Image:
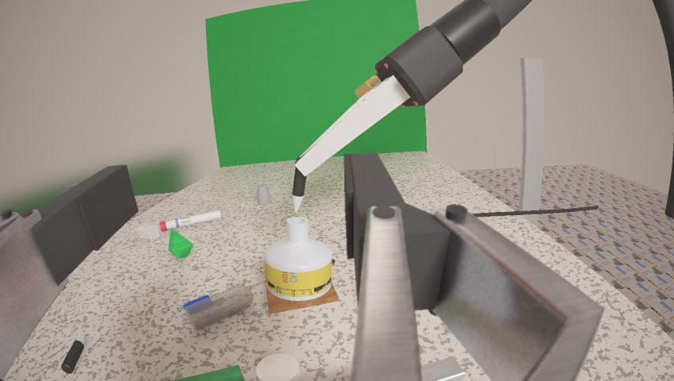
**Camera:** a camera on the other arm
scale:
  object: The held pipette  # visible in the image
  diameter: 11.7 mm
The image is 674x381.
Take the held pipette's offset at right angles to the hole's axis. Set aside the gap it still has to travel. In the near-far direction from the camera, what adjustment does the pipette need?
Move it nearer the camera.

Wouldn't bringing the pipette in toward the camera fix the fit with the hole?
Yes

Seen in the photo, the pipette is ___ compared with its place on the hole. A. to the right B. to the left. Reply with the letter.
B

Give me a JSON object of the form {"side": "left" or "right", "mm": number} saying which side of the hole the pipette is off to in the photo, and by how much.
{"side": "left", "mm": 1}
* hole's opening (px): (297, 220)
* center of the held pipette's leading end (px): (295, 211)
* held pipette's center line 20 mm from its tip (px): (298, 192)
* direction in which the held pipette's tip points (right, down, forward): [-0.15, 0.94, 0.29]
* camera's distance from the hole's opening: 29.3 cm
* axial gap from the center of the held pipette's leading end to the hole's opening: 3 mm
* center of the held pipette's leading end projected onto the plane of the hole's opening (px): (295, 214)
